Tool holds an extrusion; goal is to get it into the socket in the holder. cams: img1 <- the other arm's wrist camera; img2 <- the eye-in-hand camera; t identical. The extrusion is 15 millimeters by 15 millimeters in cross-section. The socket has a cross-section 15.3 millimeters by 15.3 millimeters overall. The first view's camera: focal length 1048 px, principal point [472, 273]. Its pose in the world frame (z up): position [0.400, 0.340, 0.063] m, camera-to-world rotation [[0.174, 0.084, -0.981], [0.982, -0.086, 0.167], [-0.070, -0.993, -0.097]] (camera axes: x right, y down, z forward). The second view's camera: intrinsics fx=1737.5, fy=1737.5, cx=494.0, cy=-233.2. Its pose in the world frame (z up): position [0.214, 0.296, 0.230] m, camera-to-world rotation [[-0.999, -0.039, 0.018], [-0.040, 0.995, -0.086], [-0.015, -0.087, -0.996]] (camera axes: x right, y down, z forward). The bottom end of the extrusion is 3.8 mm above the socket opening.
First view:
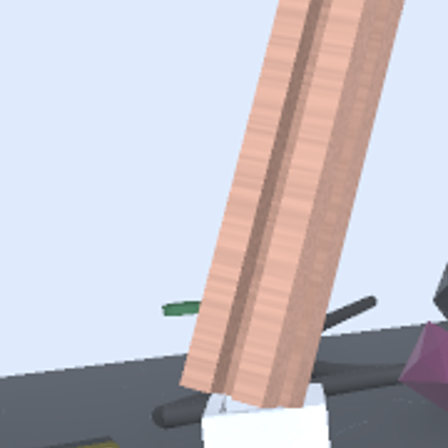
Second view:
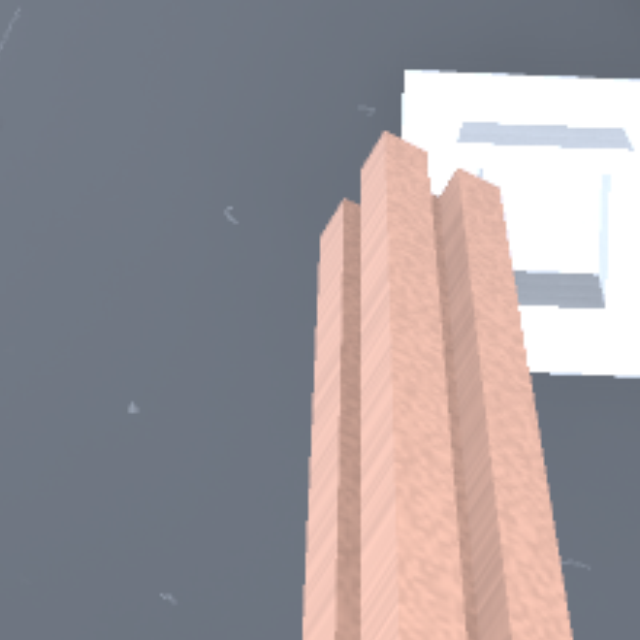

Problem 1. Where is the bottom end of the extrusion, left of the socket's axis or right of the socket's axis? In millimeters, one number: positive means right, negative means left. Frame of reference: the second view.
-15.1
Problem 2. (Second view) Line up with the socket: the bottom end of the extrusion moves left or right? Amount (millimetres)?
15.1 mm right
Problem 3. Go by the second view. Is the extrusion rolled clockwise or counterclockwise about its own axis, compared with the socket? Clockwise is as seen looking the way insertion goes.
clockwise
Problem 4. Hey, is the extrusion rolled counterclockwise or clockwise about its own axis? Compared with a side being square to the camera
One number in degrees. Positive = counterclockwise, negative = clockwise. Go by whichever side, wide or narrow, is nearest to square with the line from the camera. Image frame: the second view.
-32
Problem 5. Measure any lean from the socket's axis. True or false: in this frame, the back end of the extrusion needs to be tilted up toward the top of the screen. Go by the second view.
True
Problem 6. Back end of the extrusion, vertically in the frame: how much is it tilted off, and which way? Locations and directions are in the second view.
19°, down
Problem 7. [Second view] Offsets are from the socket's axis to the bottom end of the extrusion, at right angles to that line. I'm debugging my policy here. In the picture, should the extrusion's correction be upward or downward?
Downward
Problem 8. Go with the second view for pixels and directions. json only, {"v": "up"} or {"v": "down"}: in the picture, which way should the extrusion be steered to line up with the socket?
{"v": "down"}
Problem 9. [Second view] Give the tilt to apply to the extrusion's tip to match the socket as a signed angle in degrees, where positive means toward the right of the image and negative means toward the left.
+5°
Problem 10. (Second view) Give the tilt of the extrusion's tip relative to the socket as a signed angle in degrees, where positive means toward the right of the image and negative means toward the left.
-5°
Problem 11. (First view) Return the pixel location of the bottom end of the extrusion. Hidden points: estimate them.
[242, 397]
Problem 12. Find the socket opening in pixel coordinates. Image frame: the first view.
[265, 399]
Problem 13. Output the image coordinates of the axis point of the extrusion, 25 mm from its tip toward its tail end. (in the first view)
[280, 250]
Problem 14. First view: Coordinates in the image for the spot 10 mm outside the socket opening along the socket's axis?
[260, 344]
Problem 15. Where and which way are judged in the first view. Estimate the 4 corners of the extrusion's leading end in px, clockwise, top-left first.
[179, 385], [226, 387], [302, 408], [261, 408]
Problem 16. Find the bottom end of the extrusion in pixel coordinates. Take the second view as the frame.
[410, 212]
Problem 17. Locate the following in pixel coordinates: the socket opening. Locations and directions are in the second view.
[542, 239]
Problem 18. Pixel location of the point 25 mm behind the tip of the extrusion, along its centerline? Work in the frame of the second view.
[416, 335]
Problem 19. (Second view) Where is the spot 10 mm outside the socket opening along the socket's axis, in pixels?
[543, 255]
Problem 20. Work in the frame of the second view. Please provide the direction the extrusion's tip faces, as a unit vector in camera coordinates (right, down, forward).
[-0.07, -0.24, 0.97]
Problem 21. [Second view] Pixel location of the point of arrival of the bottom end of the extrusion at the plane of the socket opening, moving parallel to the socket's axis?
[412, 206]
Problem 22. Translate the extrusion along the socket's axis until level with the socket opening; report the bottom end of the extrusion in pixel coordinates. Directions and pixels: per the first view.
[244, 419]
